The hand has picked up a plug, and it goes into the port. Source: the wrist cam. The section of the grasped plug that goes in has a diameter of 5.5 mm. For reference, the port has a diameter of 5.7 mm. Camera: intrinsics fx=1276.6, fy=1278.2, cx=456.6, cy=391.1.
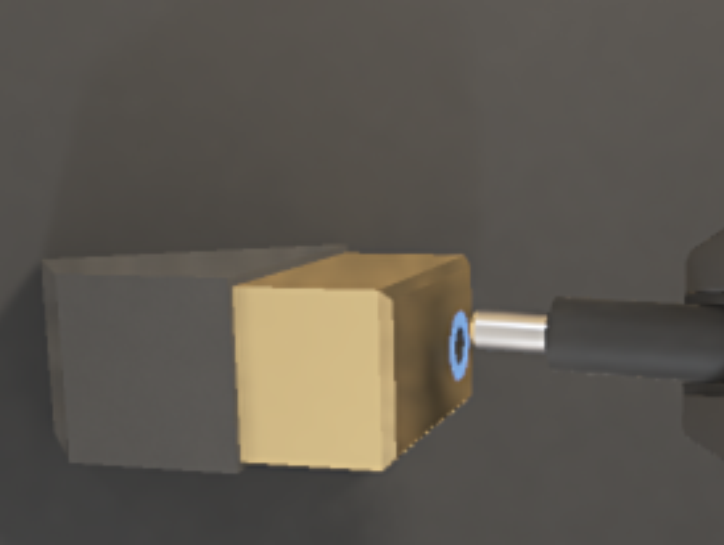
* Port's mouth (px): (459, 345)
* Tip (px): (474, 328)
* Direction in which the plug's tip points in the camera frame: [-0.96, -0.08, 0.28]
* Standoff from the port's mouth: 7.5 mm
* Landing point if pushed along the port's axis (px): (420, 326)
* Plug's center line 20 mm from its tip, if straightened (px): (624, 333)

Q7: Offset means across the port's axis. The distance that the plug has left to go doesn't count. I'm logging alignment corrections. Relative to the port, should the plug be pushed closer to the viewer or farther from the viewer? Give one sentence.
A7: It should be pushed farther from the viewer.

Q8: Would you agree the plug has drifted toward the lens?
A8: Yes

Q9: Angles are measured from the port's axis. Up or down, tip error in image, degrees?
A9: Up 2°
